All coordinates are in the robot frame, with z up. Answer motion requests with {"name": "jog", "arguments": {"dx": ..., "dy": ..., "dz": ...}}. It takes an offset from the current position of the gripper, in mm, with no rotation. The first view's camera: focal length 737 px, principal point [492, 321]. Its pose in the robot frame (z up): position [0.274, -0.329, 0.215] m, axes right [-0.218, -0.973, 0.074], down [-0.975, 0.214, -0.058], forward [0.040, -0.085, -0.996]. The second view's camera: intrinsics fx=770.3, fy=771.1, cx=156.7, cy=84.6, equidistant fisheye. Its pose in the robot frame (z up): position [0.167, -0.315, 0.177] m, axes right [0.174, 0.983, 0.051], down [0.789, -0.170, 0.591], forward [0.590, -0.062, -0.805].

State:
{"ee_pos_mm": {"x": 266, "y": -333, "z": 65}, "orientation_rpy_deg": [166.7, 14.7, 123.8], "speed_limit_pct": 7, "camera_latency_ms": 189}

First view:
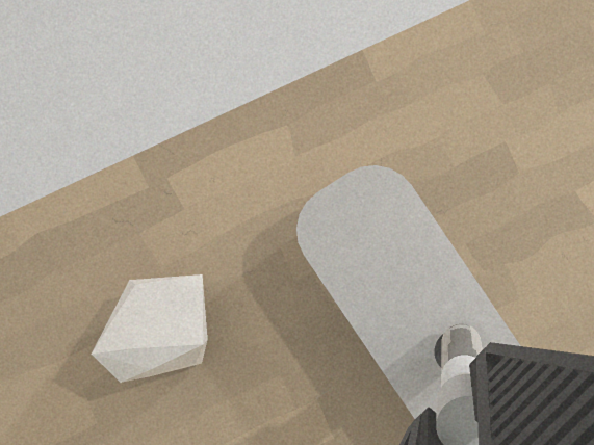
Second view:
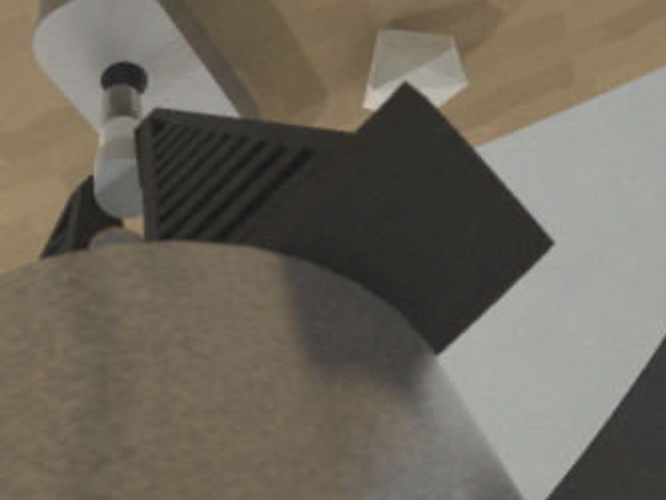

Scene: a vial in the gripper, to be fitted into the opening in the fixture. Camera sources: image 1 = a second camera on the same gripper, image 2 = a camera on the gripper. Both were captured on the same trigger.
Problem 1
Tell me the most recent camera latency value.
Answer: 189 ms
